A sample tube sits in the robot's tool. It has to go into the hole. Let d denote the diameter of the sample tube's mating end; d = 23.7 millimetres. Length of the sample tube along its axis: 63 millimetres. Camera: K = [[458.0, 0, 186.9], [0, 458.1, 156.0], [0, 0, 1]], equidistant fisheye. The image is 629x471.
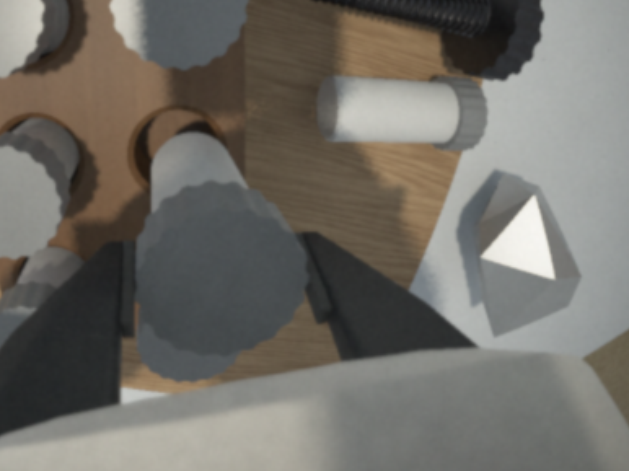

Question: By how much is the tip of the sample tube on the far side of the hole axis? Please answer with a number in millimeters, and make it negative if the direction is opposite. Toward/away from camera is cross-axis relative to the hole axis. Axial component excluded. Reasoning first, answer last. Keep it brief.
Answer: Tip at (191, 171), hole at (177, 154)
Gap along the axis ≈ 6.8 mm
Pushed straight in, it lands at (189, 164)
Its miss has a component of 12.0 px to the far side
Scale that way ≈ 3.12 px/mm
Offset = 12.0 / 3.12 = 3.8 mm
=> 3.8
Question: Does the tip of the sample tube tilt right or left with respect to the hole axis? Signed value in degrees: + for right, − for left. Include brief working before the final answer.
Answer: Tip at (191, 171)
50 mm back along its center line: (213, 251)
If it were straight, that would be at (213, 251)
The difference has a component of 0.0 px right
At about 5.22 px/mm, that's 0.0 / 5.22 = 0.0 mm
Its rear end leans asin(0.0 / 50) = 0° that way
=> 0
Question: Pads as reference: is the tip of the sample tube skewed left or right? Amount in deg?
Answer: 0°
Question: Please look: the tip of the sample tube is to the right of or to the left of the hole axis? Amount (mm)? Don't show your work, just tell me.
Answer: right, 3.0 mm
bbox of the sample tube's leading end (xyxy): [155, 136, 227, 204]
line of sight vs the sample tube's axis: 19°
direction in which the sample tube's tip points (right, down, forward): [-0.07, -0.28, 0.96]
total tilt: 0°
